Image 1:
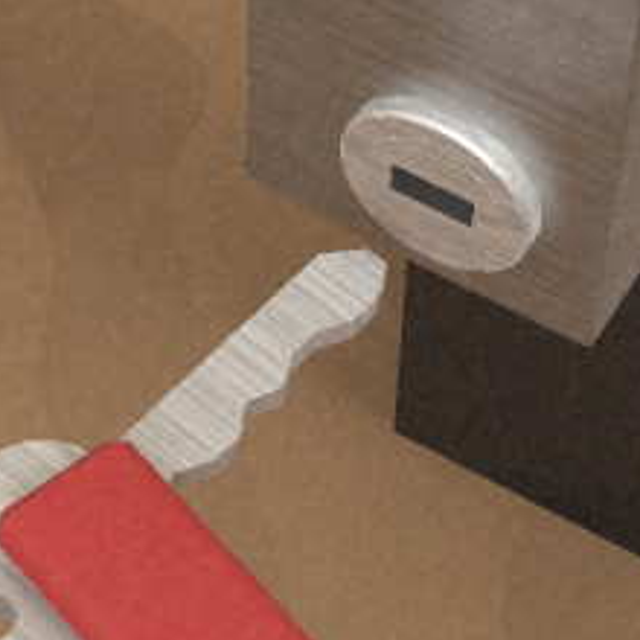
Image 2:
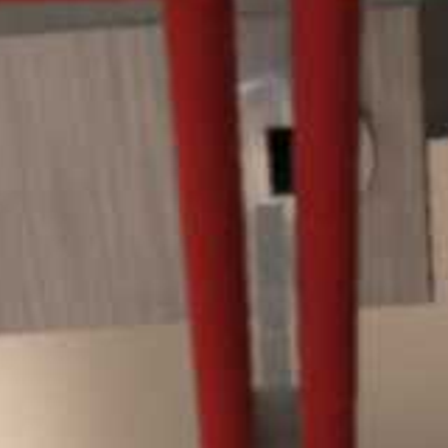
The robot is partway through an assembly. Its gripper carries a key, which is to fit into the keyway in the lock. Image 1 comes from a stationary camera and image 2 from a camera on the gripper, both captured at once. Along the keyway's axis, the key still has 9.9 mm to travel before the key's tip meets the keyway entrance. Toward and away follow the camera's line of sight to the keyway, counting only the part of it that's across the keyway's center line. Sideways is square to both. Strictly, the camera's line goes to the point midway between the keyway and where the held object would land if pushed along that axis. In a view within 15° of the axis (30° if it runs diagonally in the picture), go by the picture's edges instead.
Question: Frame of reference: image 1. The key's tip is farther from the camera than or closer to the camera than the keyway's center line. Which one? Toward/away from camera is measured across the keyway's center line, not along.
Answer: closer

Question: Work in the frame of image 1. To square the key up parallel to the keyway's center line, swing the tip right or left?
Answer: left
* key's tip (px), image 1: (375, 265)
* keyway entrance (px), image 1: (432, 195)
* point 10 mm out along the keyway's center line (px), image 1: (372, 278)
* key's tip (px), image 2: (268, 212)
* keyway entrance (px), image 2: (284, 161)
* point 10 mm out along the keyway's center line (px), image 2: (287, 213)
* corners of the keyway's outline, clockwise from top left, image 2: (264, 127), (299, 124), (304, 194), (270, 196)
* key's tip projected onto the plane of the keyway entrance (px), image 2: (267, 160)
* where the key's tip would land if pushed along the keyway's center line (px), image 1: (435, 183)
